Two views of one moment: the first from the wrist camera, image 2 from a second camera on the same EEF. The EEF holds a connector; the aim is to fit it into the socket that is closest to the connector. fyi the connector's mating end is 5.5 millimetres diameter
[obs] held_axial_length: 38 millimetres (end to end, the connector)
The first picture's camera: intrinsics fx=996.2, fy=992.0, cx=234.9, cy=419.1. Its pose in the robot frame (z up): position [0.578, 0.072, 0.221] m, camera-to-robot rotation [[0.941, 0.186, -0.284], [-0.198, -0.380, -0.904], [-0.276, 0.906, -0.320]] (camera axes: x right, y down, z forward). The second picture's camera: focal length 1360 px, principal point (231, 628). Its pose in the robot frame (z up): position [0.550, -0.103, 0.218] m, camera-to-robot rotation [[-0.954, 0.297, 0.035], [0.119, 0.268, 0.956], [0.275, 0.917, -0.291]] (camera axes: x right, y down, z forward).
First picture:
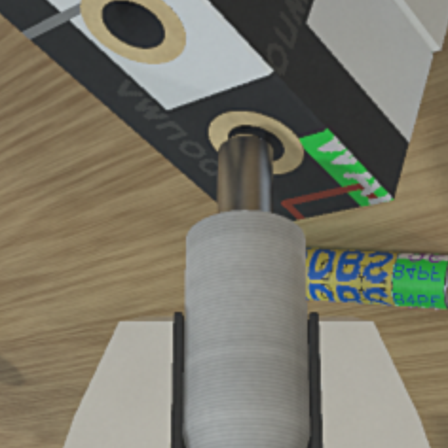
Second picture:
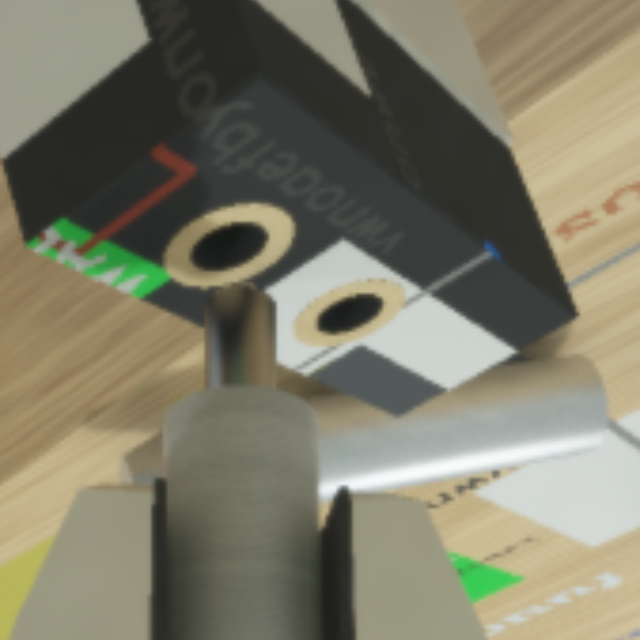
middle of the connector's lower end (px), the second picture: (240, 297)
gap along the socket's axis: 0.0026 m
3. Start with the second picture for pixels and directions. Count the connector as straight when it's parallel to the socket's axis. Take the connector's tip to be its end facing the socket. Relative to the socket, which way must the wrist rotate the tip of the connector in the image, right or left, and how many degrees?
Left, 15.4 degrees
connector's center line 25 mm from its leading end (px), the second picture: (241, 597)
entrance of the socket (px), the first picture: (255, 143)
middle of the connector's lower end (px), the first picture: (245, 145)
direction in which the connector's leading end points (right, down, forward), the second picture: [0.00, -0.94, 0.33]
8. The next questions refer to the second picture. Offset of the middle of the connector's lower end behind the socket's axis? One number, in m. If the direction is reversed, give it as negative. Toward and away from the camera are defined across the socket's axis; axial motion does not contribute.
0.0032
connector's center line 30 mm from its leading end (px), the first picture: (246, 426)
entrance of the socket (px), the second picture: (229, 246)
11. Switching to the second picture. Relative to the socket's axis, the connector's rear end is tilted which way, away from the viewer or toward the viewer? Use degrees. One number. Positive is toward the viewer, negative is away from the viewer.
4.5
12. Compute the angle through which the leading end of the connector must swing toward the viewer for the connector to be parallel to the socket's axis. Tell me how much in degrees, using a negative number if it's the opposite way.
4.5
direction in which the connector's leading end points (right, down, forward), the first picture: [0.00, -0.94, 0.33]
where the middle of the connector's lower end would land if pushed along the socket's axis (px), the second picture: (231, 269)
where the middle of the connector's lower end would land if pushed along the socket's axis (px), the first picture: (252, 124)
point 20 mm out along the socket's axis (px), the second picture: (305, 478)
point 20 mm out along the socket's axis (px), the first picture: (201, 309)
